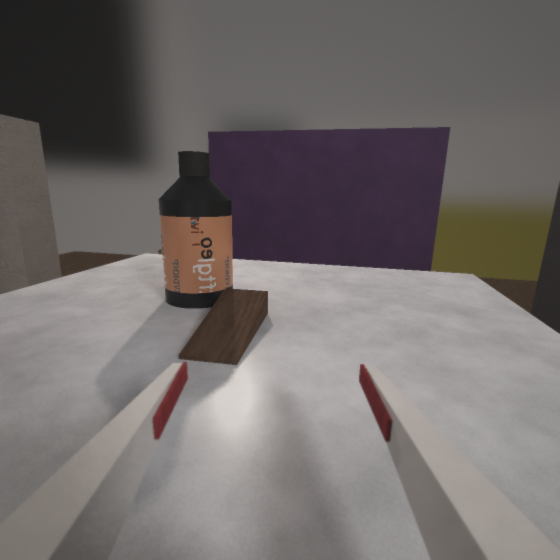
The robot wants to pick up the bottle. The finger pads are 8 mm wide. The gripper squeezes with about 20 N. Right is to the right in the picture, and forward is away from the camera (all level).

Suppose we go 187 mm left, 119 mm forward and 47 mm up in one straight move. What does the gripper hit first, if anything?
Nothing
